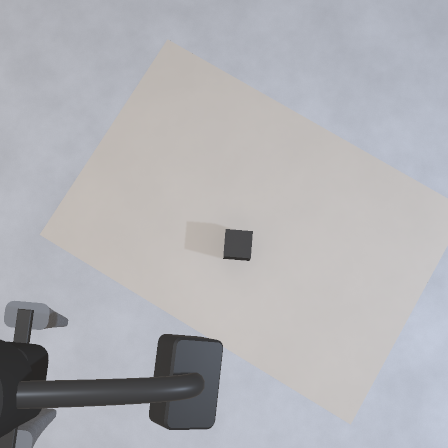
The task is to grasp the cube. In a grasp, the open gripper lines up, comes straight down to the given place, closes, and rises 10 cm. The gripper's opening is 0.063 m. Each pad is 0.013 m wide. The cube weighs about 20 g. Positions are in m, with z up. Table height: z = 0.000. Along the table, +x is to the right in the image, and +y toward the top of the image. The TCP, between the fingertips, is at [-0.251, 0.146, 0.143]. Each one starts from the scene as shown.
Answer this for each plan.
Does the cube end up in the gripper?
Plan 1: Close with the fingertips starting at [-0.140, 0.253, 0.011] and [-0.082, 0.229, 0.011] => No
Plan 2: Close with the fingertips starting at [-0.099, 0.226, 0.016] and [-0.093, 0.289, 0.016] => Yes
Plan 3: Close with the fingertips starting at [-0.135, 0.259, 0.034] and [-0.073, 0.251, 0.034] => No
